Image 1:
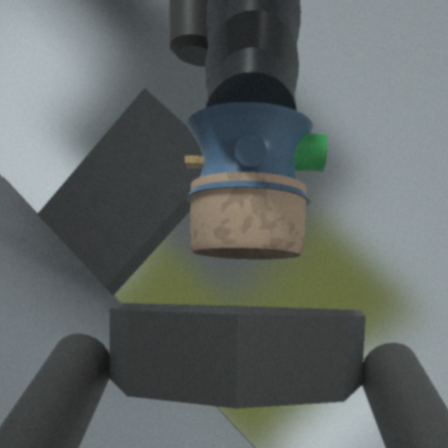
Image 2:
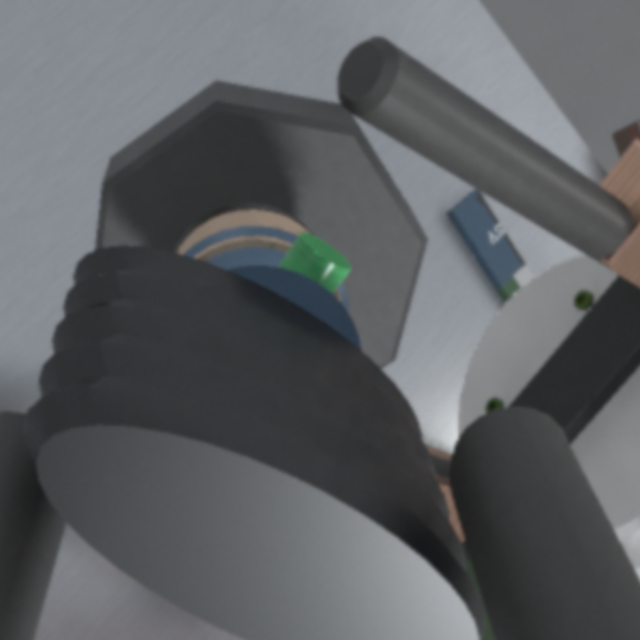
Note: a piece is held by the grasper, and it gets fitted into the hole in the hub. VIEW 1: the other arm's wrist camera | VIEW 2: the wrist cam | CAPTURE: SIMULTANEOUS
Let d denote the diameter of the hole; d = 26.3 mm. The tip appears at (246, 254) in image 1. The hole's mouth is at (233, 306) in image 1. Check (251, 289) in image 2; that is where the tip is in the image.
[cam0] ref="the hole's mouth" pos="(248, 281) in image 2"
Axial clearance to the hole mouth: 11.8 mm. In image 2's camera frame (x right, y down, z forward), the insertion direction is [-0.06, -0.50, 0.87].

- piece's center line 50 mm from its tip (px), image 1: (253, 18)
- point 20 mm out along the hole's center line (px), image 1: (235, 215)
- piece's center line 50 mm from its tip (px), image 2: (263, 452)
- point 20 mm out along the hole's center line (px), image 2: (252, 330)
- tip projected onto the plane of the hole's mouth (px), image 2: (248, 263)
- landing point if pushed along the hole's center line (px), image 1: (245, 306)
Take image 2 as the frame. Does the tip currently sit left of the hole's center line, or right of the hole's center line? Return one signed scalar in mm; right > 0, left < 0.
0
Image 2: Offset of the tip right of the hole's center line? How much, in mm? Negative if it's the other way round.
0
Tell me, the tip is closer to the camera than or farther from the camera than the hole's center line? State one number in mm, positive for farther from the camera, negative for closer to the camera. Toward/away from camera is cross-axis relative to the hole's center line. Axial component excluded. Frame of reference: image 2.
-3
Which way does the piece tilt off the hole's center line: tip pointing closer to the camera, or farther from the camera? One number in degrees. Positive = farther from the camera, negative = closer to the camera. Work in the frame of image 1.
0
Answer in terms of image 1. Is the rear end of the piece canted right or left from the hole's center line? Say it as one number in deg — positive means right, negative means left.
0
